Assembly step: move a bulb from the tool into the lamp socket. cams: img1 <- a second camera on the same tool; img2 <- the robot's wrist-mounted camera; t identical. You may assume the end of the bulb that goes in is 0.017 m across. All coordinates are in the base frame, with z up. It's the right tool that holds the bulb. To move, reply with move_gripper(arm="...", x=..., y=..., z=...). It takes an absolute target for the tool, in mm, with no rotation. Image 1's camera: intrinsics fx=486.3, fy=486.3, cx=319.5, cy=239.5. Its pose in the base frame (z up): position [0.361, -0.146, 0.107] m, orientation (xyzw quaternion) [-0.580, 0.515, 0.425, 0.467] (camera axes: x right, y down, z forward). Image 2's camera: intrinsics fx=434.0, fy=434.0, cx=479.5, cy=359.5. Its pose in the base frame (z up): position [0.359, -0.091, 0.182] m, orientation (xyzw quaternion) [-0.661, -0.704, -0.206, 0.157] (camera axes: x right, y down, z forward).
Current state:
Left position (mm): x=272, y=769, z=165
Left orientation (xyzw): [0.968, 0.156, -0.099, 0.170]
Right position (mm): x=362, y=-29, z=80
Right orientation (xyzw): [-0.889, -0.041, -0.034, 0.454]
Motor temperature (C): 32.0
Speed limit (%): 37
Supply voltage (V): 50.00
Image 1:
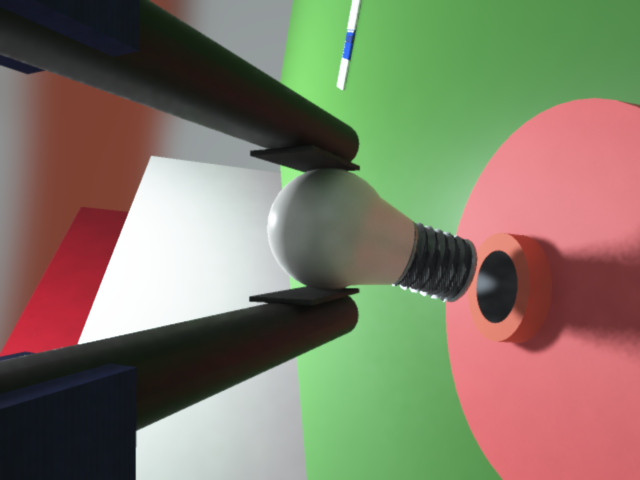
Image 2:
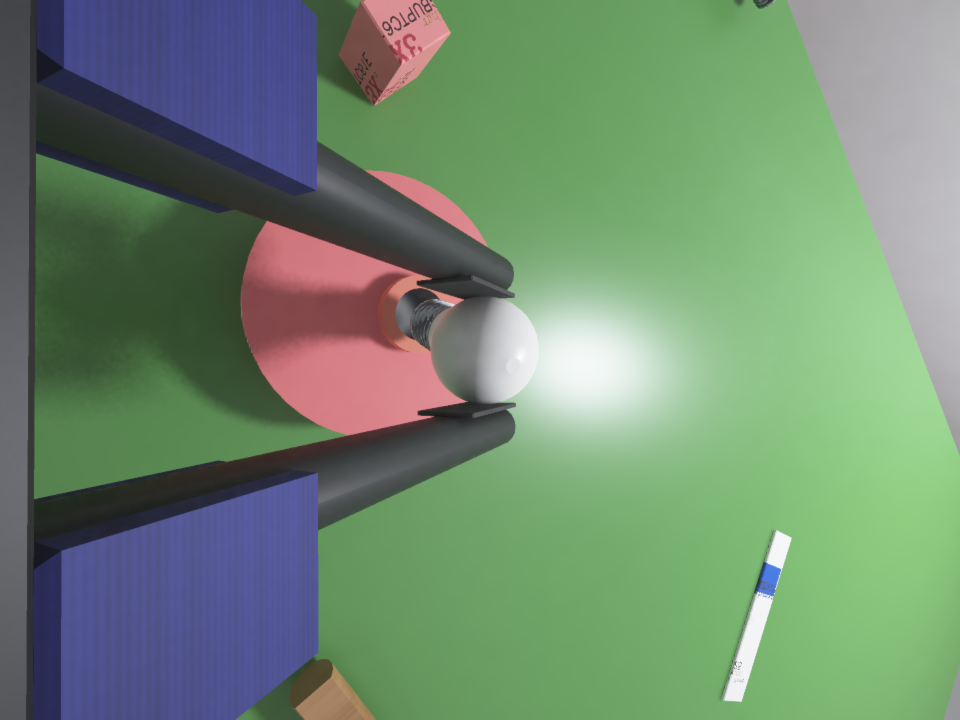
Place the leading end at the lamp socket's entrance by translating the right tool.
move_gripper(arm="right", x=359, y=-29, z=70)
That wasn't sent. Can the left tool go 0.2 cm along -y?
move_gripper(arm="left", x=272, y=767, z=165)
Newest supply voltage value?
50.00 V
